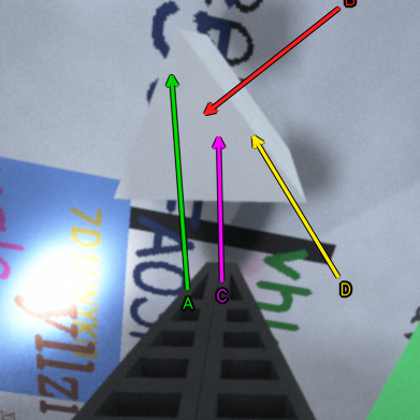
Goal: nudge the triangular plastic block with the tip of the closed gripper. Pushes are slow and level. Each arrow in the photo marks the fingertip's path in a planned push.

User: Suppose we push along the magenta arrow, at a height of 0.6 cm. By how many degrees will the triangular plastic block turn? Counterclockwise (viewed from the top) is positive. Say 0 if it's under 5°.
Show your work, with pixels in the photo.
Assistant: The push goes from (221, 280) to (218, 138).
In the photo, it goes mostly up.
The center of mass is at (212, 128). Projected to the push's height, it's at (217, 117).
The push's line passes through the center of mass.
Pushing up, through the center of mass, slides it with almost no turn.
Answer: 0
